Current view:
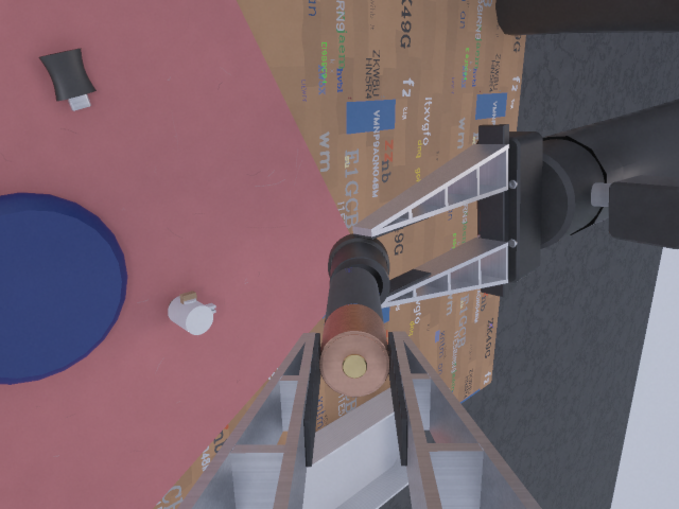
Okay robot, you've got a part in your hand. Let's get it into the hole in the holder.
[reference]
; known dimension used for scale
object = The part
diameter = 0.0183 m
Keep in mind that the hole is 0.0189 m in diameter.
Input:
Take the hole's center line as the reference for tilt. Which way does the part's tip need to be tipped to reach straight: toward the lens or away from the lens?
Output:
Toward the lens, by 5°.
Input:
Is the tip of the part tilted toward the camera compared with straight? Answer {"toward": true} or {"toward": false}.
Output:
{"toward": false}
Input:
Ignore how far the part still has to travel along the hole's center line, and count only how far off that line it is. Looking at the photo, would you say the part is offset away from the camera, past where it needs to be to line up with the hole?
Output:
No
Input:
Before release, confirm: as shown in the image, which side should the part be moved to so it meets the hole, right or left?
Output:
Right
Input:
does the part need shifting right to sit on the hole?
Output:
yes
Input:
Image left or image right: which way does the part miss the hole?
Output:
Image left
